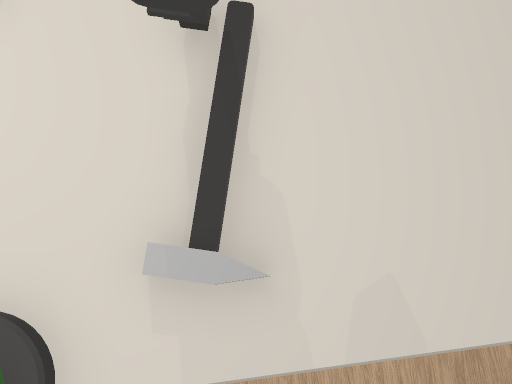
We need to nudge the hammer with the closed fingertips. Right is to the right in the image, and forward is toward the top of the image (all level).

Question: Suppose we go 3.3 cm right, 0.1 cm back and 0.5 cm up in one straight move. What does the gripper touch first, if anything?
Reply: The hammer
